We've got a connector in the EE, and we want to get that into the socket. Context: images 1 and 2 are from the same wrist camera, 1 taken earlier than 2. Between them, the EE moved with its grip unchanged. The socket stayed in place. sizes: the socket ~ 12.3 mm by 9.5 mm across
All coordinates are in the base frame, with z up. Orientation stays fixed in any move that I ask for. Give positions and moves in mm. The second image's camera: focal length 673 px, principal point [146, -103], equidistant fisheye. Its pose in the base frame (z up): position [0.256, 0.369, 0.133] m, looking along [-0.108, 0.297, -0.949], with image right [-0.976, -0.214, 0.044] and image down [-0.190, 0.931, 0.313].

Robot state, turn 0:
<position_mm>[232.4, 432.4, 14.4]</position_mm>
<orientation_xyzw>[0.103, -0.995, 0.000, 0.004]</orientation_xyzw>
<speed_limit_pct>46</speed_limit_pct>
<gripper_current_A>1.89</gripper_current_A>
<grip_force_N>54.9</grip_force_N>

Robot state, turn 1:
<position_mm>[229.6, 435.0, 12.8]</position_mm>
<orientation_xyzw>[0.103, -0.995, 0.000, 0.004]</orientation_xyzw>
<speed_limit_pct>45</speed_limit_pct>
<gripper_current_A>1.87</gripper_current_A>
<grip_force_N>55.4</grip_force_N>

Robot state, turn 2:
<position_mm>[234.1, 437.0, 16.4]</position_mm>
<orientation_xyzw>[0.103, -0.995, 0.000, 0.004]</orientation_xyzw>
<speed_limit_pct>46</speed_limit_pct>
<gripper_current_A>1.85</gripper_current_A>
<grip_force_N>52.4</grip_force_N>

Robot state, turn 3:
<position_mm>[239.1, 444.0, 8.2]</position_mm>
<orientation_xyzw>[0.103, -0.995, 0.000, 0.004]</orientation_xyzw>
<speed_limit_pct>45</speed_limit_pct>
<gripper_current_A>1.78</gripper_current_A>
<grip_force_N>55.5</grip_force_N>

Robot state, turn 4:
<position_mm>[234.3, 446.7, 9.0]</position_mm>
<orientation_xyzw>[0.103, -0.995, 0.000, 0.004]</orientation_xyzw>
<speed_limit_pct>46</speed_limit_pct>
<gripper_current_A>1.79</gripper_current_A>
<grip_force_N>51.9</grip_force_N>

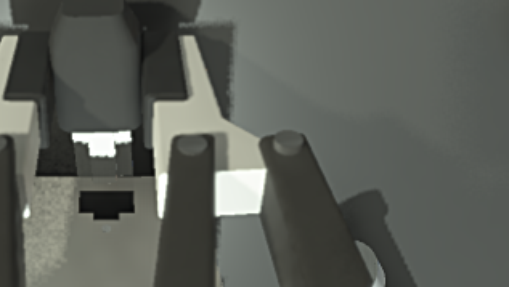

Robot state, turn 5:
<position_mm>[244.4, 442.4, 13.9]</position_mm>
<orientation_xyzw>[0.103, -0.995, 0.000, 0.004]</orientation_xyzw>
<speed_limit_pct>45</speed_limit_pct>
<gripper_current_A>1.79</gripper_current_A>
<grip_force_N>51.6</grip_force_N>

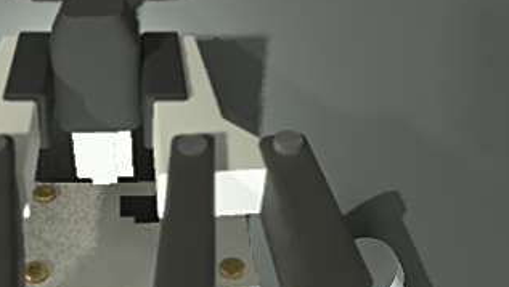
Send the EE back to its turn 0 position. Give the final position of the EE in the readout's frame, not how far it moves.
[232.4, 432.4, 14.4]
